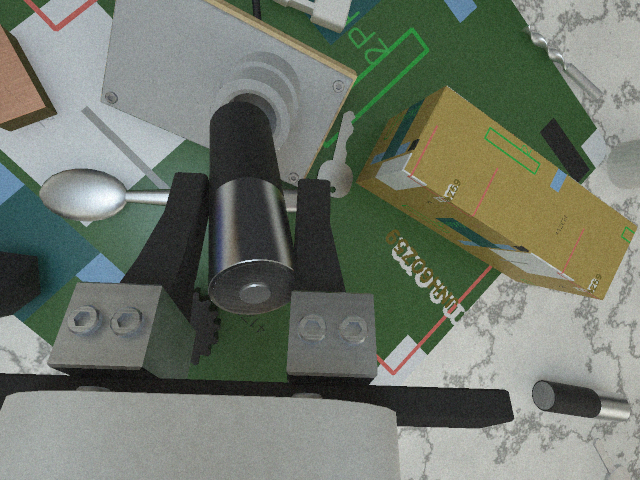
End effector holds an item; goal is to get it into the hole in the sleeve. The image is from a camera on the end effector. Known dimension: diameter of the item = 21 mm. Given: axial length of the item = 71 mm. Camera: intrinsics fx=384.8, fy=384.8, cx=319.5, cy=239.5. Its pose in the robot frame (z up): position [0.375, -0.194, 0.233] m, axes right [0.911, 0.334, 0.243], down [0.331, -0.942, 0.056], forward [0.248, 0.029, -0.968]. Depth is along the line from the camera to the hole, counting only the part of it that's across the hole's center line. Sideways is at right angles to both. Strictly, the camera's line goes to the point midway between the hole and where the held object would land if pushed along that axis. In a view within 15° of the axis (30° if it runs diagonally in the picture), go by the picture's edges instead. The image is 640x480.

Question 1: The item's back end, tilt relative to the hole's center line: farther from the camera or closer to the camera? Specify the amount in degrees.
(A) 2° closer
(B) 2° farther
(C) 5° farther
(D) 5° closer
C

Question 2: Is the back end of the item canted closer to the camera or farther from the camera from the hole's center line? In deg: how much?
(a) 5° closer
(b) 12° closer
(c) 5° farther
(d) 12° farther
c

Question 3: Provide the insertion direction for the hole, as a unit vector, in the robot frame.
[0.02, 0.57, -0.82]

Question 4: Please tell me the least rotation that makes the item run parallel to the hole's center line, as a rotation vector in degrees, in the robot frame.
[-6, -12, -9]

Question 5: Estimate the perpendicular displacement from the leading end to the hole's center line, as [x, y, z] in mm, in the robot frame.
[1.2, -4.3, -3.0]

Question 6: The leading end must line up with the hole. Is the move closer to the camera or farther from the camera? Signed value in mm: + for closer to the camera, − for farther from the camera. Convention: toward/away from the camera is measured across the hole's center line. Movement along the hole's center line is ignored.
-5

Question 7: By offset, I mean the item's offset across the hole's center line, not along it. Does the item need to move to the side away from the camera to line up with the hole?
Yes

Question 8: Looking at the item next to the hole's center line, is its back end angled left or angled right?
Right

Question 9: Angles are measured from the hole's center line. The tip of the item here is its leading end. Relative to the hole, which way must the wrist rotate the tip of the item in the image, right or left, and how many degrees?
Right, 16 degrees

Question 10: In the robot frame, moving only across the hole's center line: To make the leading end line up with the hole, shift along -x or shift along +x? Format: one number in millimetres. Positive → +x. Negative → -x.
1

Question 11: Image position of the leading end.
(240, 129)

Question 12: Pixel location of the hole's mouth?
(249, 121)

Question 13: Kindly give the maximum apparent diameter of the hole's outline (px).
55 px

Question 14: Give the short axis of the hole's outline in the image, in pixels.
49 px

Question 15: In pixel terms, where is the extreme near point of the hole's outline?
(261, 98)

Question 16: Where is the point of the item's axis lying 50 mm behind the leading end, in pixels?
(249, 229)

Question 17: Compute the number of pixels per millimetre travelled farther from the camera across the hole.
2.3

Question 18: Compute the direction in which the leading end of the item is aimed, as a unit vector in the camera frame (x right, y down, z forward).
[-0.19, -0.72, 0.67]

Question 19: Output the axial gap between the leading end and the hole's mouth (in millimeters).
24 mm

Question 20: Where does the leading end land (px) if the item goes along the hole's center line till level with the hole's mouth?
(251, 108)

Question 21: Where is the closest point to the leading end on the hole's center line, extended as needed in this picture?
(239, 143)
